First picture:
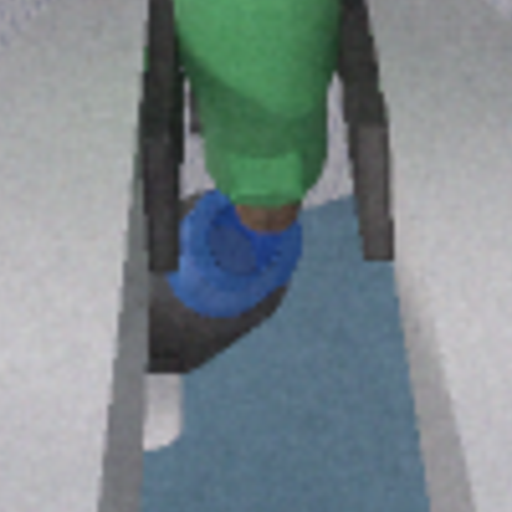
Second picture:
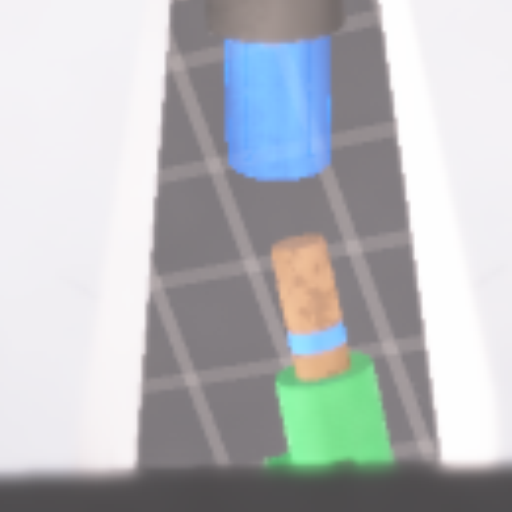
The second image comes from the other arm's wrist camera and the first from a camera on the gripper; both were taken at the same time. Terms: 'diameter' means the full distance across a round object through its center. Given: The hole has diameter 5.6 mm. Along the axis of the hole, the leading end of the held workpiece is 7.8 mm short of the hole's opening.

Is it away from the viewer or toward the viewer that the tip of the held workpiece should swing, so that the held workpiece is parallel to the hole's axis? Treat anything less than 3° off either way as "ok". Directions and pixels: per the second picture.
toward

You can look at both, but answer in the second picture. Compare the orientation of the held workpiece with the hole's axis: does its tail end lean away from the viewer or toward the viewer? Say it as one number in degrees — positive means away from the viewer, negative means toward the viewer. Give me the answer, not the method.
-11
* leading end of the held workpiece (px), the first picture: (268, 203)
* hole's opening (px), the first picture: (245, 238)
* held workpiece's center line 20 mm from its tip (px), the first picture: (262, 102)
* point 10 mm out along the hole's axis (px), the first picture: (268, 216)
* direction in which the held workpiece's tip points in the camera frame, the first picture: [0.02, 0.41, 0.91]
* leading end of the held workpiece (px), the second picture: (297, 242)
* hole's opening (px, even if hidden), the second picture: (279, 159)
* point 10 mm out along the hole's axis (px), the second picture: (282, 268)
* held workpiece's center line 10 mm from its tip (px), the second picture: (320, 354)
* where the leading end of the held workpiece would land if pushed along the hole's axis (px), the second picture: (295, 157)
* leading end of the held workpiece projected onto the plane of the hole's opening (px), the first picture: (250, 220)

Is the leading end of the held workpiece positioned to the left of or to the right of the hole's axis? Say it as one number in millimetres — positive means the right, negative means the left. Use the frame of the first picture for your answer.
0.4
